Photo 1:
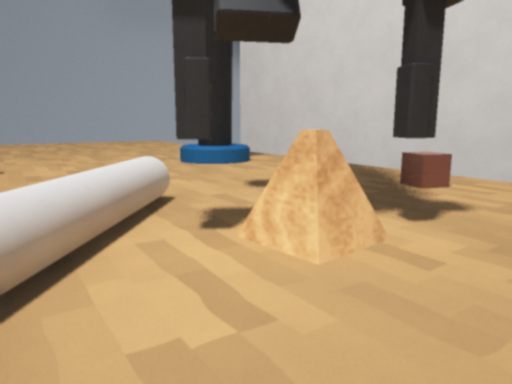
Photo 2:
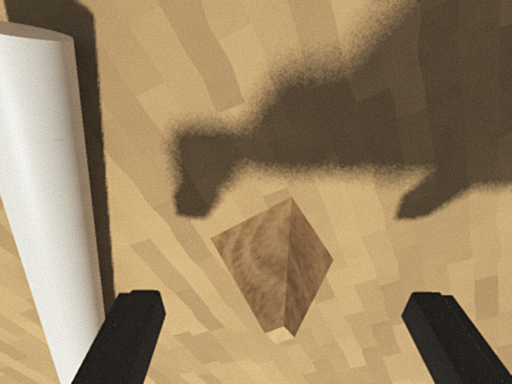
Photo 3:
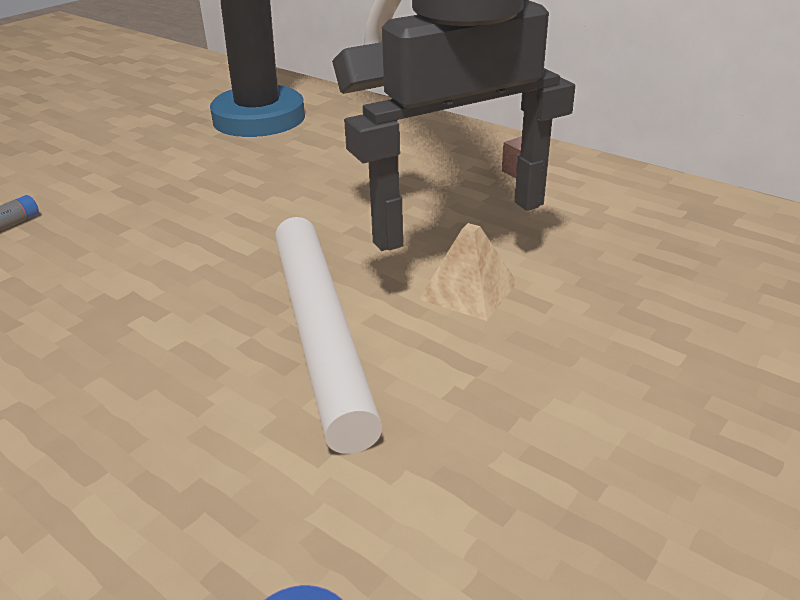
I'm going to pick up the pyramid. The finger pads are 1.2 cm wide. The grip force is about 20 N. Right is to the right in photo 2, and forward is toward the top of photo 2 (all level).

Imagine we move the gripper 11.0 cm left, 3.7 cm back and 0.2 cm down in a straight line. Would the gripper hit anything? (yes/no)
yes
